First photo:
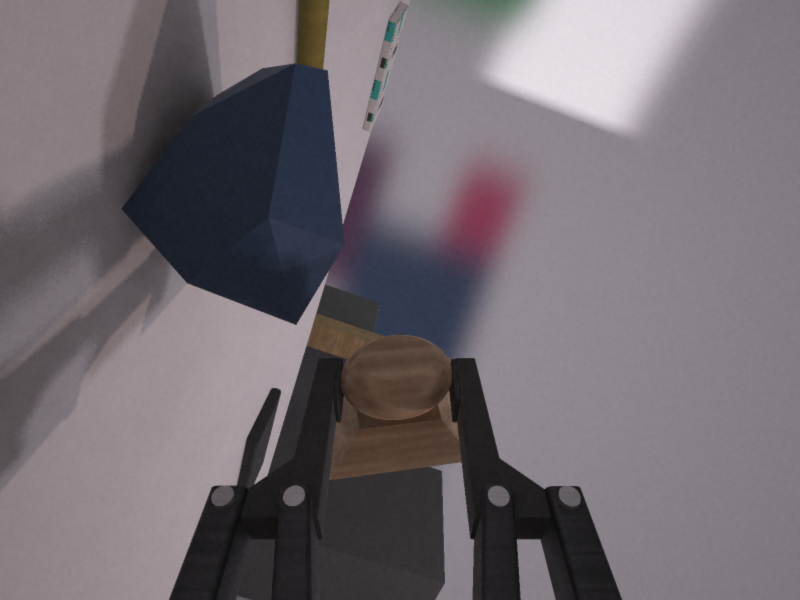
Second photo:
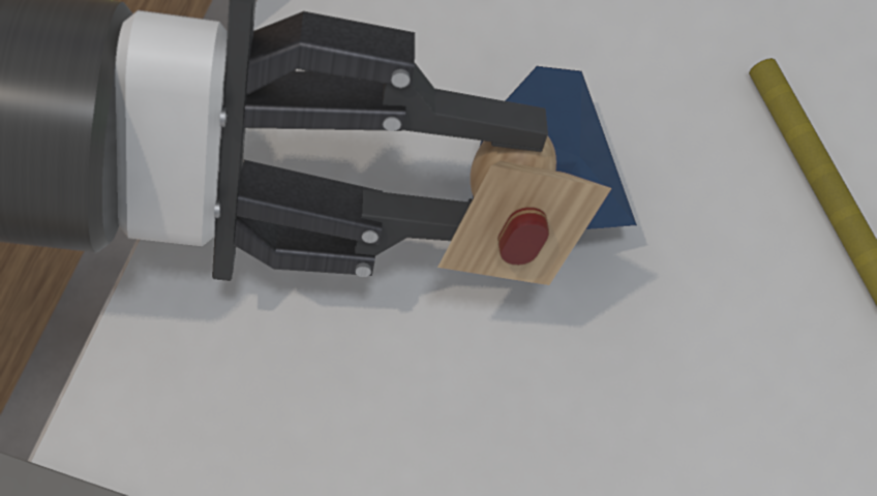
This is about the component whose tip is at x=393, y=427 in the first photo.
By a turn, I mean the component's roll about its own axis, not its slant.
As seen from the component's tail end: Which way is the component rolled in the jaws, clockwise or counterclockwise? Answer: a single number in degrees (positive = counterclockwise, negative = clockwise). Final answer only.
9
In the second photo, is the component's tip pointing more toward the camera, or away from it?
toward
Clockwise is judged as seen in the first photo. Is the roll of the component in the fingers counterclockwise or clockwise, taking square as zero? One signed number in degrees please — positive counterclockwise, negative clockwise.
9
